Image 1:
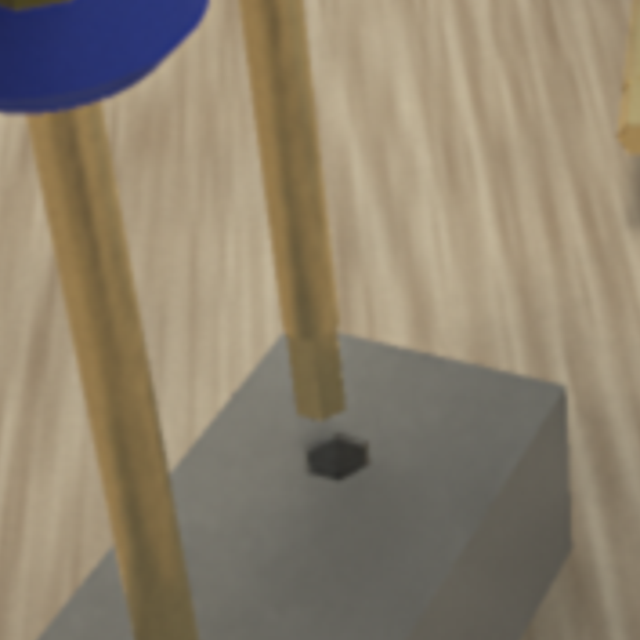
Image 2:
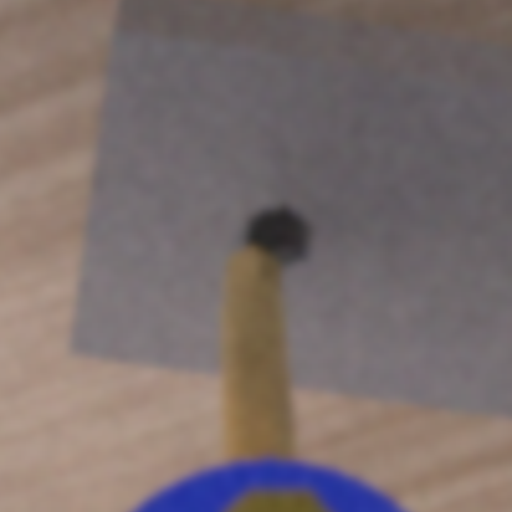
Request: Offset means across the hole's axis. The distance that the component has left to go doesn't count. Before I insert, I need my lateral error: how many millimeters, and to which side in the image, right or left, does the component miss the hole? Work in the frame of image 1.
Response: 0.8 mm, left

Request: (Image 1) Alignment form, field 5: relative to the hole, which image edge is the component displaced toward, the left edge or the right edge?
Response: Left edge

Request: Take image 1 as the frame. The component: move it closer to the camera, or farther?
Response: Closer
